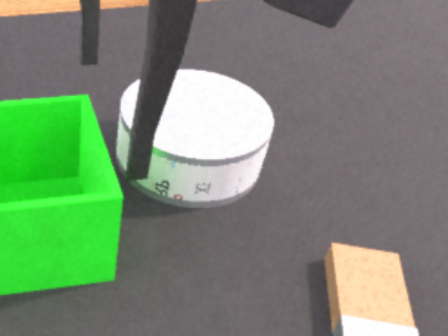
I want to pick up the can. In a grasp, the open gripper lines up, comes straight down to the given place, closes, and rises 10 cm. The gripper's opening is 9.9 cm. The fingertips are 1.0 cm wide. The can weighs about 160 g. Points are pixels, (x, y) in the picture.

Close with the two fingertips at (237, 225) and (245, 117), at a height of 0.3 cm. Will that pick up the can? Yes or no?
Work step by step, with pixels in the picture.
Way in: clear.
The fingers overlap it by 3.2 cm from their tips.
They meet a corner or a slope.
That's too steep for friction to hold.
Answer: No
